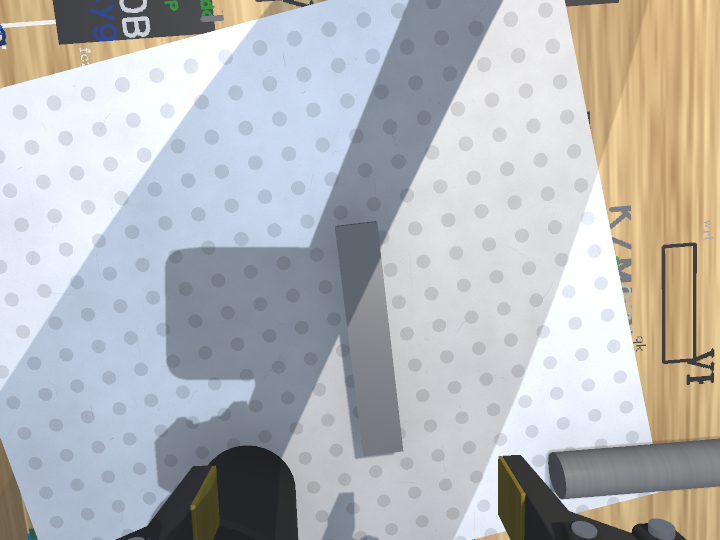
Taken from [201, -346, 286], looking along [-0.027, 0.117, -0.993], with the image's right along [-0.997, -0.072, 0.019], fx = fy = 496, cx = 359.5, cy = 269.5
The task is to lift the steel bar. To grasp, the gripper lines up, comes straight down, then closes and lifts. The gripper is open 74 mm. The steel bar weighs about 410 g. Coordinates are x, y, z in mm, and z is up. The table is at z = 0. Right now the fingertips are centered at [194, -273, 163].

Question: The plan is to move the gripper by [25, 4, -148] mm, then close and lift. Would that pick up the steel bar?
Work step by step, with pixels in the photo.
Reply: Open fingertips: [242, 347] and [374, 343]
Their height above the table: 14 mm
Way in: a finger hits the steel bar at [375, 330].
Answer: No.
